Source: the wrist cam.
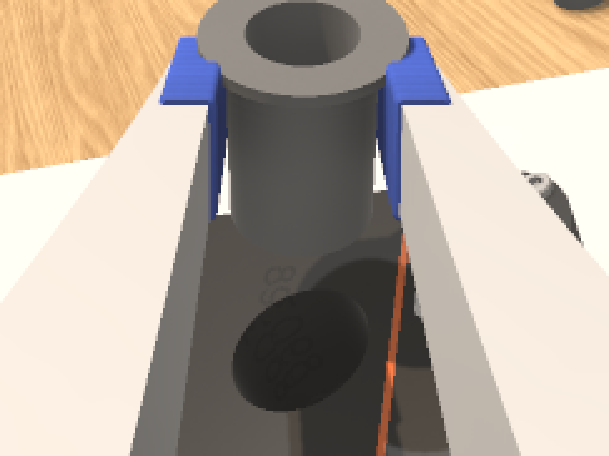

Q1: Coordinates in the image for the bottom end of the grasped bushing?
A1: (301, 204)

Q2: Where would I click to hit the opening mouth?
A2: (299, 347)

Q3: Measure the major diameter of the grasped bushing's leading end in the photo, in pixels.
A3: 143 px

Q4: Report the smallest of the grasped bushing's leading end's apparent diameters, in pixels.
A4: 99 px

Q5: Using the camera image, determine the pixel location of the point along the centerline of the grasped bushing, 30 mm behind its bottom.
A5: (302, 53)

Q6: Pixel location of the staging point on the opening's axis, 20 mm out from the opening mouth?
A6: (255, 261)

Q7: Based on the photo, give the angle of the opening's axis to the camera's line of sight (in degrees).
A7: 46°

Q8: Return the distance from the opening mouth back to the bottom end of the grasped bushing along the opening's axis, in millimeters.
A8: 19.4 mm

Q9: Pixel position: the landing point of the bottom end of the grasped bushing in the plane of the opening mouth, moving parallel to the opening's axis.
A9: (340, 286)

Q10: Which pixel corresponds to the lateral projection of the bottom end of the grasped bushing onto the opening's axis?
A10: (256, 263)

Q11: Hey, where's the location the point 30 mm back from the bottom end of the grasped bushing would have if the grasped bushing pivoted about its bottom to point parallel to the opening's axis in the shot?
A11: (233, 61)

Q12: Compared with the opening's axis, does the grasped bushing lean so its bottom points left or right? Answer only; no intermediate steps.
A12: left

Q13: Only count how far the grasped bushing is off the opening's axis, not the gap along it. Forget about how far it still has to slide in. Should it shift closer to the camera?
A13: Yes

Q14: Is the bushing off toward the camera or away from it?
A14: away

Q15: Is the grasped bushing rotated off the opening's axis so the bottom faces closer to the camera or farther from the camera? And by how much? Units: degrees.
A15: farther, 8°

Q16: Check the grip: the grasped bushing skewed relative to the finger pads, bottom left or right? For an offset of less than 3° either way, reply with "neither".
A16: neither
